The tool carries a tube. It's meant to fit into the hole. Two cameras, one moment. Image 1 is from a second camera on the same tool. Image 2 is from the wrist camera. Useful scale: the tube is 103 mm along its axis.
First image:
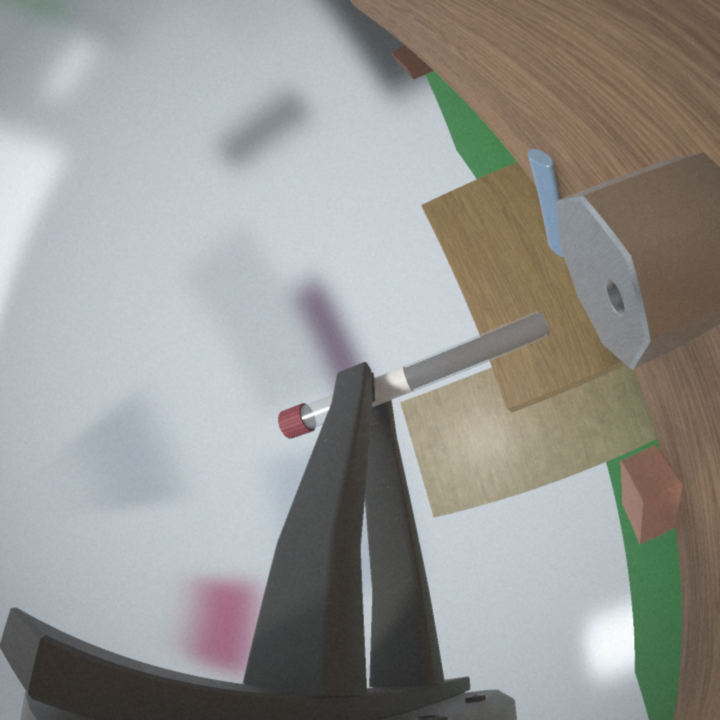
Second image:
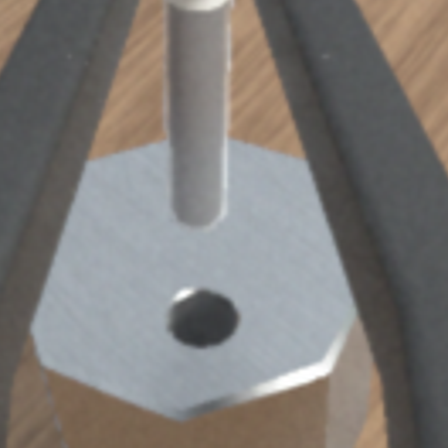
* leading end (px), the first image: (543, 323)
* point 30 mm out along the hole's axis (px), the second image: (193, 212)
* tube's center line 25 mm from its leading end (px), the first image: (477, 350)
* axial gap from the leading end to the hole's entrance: 28 mm
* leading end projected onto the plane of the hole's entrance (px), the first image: (611, 293)
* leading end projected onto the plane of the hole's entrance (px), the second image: (205, 309)

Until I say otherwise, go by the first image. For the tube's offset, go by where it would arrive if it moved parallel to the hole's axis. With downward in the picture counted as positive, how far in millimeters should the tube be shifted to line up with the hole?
+2 mm

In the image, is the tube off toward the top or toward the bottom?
Top
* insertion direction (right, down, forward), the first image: [0.86, -0.37, -0.37]
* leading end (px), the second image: (196, 212)

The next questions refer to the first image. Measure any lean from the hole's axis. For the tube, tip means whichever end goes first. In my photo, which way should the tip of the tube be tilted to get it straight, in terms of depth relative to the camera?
Toward the camera

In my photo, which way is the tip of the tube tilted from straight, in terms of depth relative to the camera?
Away from the camera
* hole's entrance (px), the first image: (614, 297)
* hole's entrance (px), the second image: (202, 317)
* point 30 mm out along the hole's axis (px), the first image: (540, 329)
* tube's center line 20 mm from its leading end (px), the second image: (196, 134)

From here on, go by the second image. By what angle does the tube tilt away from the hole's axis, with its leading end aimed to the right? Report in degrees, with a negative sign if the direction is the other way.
-3

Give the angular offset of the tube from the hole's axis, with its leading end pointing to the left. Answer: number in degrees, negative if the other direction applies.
3
